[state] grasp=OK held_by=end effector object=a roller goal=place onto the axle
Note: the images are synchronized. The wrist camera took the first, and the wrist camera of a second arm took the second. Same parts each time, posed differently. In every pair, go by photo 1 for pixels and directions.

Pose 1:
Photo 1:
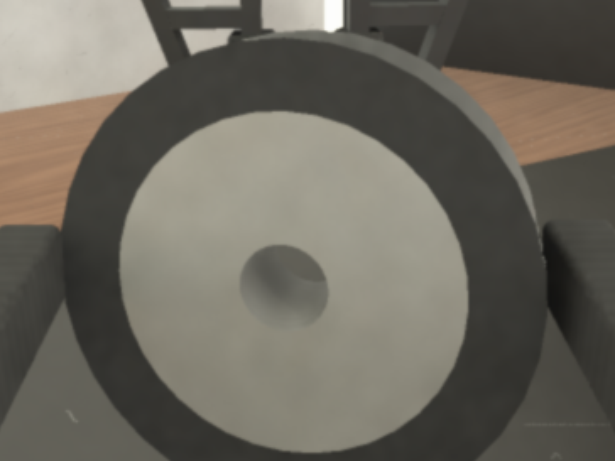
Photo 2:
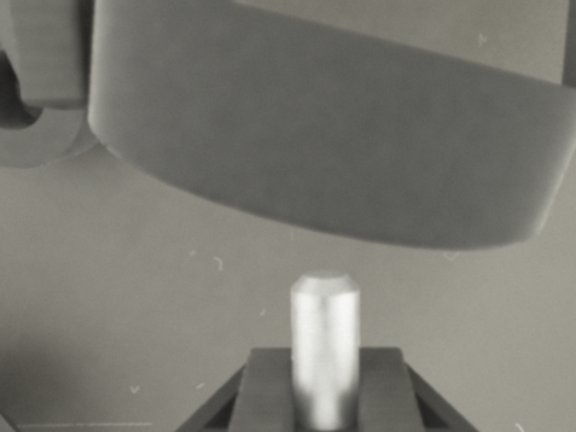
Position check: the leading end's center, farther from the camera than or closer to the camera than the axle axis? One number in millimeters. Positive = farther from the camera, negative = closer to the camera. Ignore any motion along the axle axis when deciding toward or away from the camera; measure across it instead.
-4.0
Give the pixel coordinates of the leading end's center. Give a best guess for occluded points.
(313, 244)
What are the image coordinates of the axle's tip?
(308, 223)

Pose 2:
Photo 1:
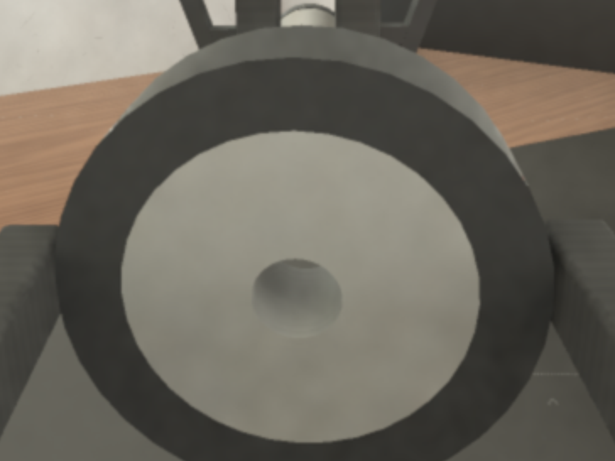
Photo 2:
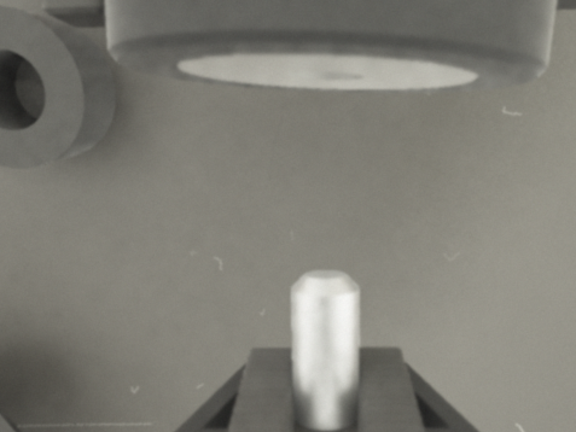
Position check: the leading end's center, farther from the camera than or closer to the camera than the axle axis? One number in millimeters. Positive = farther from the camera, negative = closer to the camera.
2.1
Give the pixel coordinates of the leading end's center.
(304, 234)
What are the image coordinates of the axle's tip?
(308, 141)

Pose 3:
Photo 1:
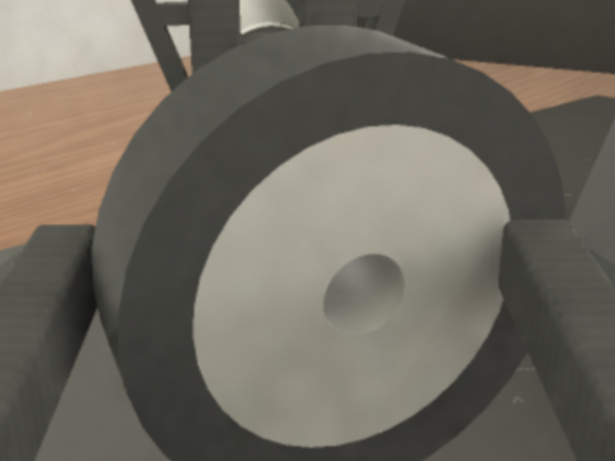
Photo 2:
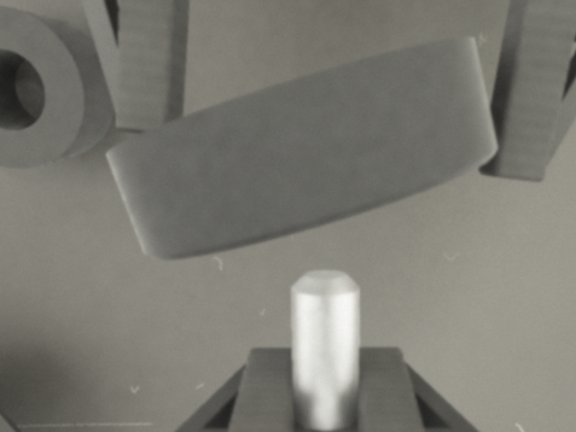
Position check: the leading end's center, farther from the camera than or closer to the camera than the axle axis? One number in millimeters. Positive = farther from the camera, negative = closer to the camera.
9.5
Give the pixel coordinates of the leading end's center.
(306, 236)
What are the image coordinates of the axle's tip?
(288, 130)

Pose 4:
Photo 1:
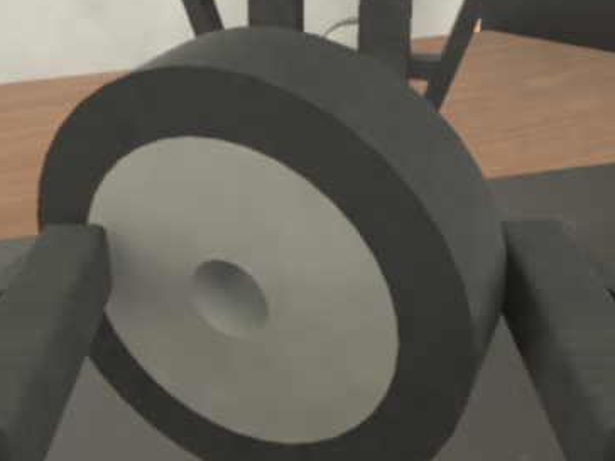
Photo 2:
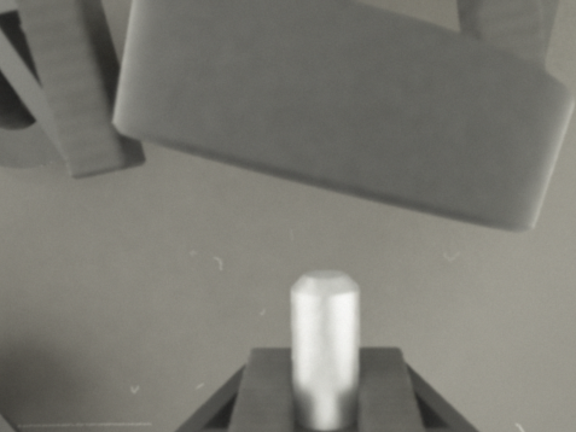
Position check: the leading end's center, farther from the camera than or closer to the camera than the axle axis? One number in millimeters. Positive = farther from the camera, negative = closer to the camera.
0.0
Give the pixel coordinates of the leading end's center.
(288, 233)
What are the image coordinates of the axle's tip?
(306, 188)
